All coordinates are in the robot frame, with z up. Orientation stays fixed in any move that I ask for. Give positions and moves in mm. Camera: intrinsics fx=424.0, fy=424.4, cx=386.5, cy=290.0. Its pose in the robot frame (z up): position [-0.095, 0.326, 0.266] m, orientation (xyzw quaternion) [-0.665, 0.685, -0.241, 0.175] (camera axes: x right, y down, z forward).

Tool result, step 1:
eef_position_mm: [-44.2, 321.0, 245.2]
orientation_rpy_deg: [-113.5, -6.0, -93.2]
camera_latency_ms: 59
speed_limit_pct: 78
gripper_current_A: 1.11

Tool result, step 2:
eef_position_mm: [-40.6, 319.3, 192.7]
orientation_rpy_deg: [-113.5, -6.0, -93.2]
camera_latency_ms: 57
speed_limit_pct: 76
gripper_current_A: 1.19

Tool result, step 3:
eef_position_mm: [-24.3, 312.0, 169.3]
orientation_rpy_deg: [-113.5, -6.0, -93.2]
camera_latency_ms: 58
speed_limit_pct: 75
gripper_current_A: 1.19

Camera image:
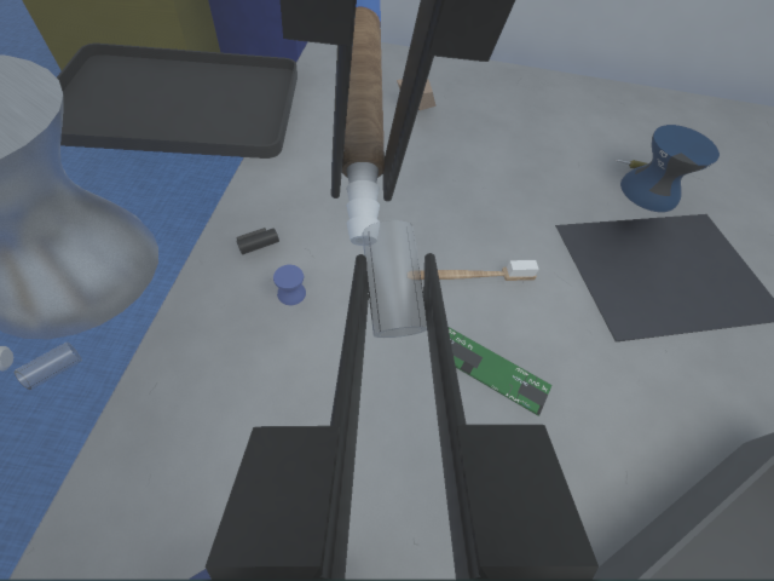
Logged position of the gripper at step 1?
[-44.2, 321.0, 245.2]
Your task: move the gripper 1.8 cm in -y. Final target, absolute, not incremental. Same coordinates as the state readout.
[-24.3, 294.0, 169.3]
